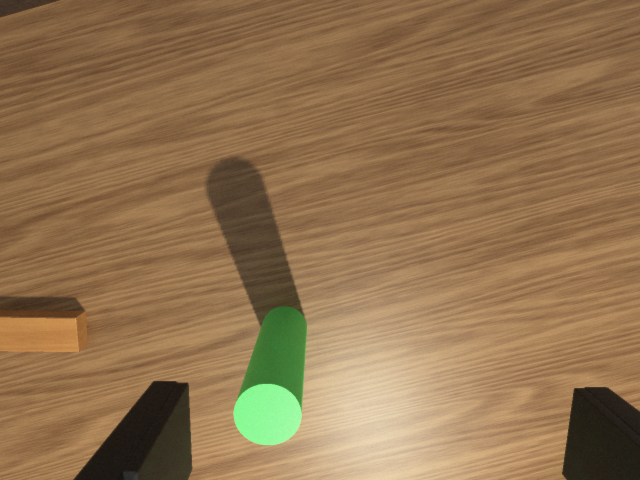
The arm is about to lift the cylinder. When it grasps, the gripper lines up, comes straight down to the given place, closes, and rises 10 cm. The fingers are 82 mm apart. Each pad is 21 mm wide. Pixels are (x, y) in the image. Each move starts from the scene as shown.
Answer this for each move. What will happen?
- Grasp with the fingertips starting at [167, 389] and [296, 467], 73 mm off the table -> The fingers miss it, and close on air.
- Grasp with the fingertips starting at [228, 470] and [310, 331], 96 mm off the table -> It's held firmly, and lifts cleanly.
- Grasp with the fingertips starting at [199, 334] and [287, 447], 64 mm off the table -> It slips out as the fingers close.
